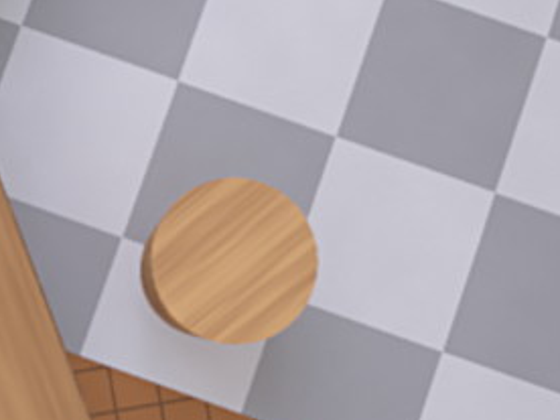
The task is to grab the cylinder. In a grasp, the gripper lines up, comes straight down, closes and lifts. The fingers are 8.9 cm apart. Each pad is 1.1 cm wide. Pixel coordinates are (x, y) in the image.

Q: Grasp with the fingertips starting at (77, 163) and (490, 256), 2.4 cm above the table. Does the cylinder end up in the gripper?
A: No
